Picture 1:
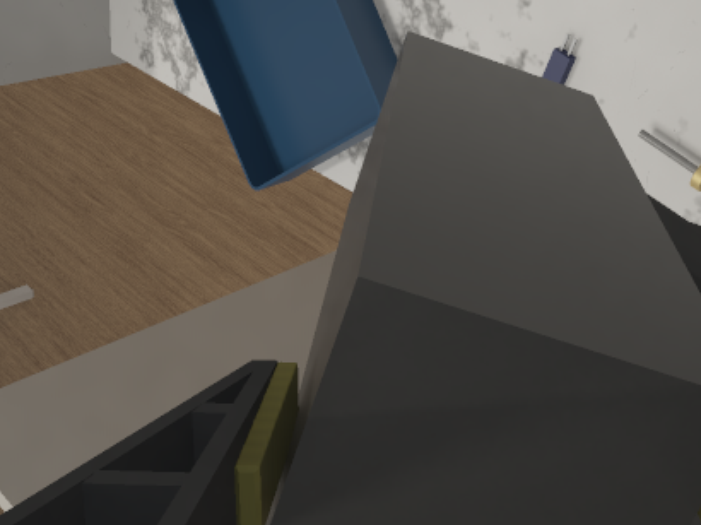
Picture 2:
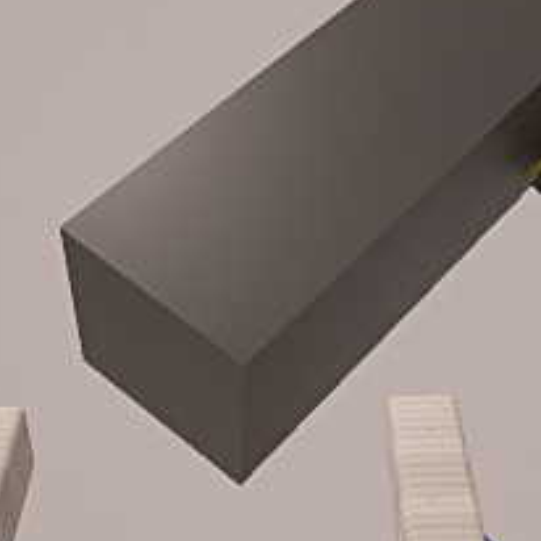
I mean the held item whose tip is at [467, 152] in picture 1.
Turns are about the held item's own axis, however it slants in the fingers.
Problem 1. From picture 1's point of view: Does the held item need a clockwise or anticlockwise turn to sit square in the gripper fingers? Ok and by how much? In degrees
anticlockwise, 18.3°

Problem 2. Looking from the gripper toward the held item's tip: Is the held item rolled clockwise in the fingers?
yes

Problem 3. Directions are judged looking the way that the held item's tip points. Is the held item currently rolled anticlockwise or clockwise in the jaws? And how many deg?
clockwise, 18.3°

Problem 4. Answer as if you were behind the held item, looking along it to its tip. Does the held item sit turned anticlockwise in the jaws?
no
